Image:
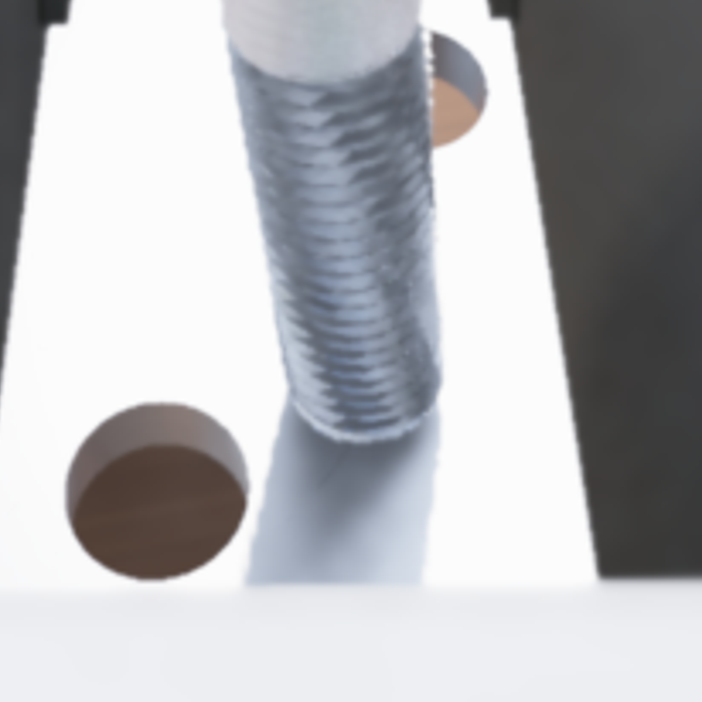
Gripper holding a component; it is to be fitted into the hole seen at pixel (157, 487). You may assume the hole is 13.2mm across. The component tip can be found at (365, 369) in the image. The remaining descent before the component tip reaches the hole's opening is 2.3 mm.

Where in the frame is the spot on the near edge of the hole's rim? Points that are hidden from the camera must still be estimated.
(155, 582)
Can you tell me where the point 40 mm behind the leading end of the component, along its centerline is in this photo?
(323, 12)
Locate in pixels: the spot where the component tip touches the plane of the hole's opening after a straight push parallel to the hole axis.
(364, 385)
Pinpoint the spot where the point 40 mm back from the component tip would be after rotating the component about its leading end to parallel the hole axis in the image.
(381, 8)
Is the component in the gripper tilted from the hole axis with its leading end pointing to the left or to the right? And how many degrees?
right, 5°
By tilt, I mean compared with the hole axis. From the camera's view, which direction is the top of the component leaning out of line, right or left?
Left
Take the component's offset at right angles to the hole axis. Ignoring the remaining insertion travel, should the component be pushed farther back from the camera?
No.
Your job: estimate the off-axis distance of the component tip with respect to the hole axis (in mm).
16.5 mm
